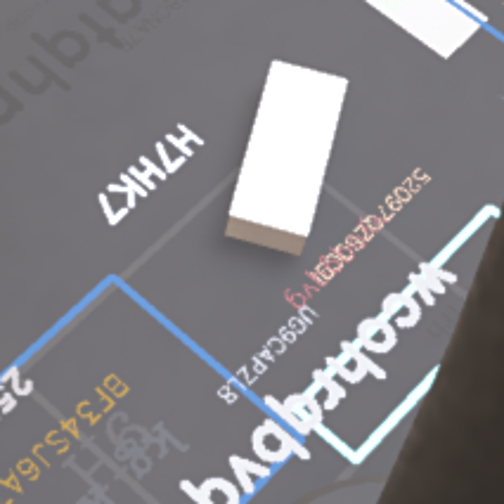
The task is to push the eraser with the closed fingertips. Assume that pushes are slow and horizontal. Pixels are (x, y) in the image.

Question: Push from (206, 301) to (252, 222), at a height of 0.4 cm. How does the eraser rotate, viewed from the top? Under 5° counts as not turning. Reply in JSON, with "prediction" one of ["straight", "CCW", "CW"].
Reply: {"prediction": "straight"}
